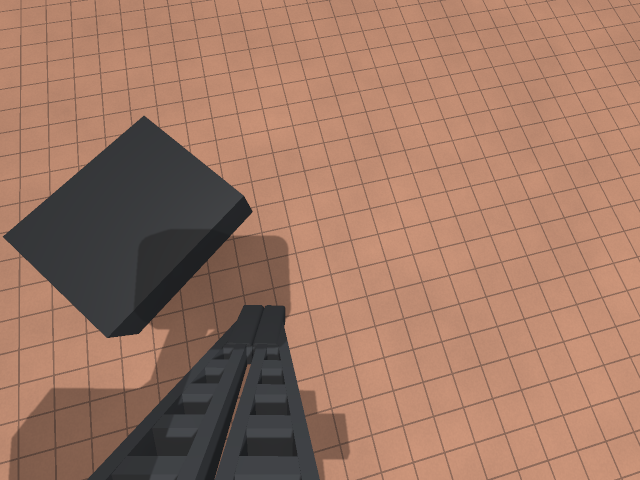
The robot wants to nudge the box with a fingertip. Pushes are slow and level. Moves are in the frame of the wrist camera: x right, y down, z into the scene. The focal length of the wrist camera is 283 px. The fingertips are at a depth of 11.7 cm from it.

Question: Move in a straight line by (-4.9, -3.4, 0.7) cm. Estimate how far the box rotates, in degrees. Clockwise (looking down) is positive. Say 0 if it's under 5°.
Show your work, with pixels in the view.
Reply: The push goes from (264, 313) to (155, 231).
In the view, it goes mostly left.
The center of mass is at (141, 222).
The push's line passes through the center of mass.
Pushing left, through the center of mass, slides it with almost no turn.
Answer: 0
